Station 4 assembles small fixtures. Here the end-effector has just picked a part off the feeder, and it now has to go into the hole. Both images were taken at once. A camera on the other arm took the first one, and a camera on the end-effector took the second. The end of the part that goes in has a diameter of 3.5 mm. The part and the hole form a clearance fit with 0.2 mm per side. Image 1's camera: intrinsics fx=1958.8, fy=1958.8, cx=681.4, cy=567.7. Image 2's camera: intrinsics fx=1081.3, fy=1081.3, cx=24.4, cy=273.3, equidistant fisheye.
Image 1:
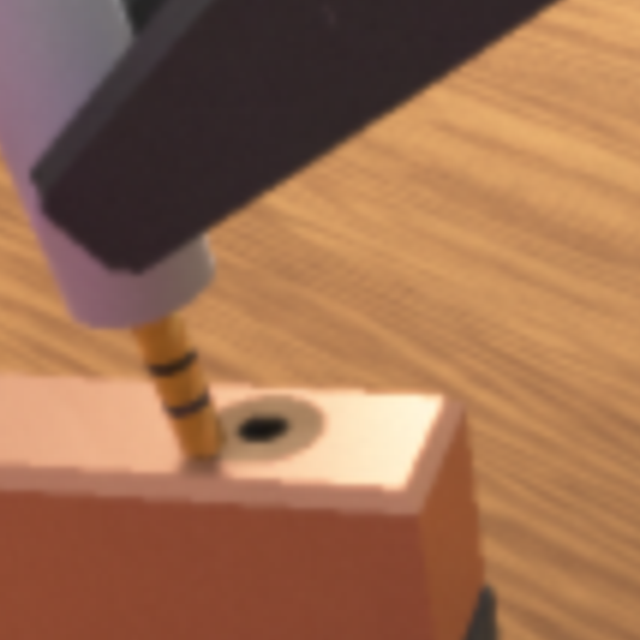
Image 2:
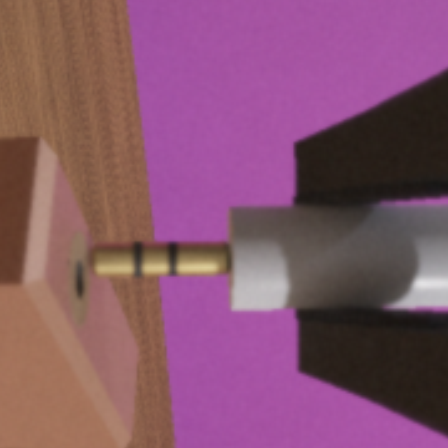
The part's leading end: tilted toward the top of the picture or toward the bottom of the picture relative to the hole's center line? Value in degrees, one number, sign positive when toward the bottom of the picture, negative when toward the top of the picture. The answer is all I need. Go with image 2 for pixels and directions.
0

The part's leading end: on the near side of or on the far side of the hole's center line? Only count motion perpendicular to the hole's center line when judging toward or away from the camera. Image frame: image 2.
far side

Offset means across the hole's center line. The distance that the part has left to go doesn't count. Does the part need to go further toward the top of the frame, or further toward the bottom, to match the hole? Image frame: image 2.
Further toward the bottom

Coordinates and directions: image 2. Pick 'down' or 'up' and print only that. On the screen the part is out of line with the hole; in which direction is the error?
up

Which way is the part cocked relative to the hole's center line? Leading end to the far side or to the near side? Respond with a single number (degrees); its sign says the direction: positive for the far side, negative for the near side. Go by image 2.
-8

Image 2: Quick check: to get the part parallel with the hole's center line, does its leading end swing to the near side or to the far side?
far side
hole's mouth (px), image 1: (263,429)
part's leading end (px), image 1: (206,449)
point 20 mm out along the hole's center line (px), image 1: (218,182)
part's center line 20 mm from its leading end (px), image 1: (111,210)
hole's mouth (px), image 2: (79,279)
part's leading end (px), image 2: (92,260)
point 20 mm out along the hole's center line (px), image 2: (285,276)
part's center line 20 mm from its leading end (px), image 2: (289,257)
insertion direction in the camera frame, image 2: [-0.96, 0.01, 0.27]
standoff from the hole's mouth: 0.3 mm
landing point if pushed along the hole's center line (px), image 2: (88,260)
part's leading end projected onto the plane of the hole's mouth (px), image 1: (206,453)
